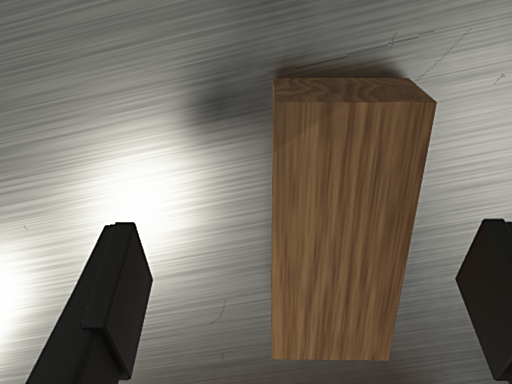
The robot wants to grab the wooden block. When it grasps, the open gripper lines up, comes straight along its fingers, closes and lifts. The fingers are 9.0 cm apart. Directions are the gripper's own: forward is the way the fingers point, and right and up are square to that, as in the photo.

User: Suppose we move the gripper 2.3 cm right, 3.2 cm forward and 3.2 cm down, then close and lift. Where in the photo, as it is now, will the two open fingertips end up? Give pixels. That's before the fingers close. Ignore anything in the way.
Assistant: [236, 241] and [474, 239]

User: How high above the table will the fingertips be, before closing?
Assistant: 1.5 cm

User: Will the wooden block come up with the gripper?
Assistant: Yes

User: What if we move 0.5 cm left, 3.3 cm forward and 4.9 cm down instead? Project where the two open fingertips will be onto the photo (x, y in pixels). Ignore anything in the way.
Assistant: [173, 266] and [392, 265]

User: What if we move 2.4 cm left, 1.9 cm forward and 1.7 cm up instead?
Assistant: [65, 163] and [377, 160]

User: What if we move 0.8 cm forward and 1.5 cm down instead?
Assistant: [159, 263] and [444, 262]

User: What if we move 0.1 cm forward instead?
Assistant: [145, 249] and [466, 248]

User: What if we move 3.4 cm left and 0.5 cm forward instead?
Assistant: [32, 240] and [340, 238]
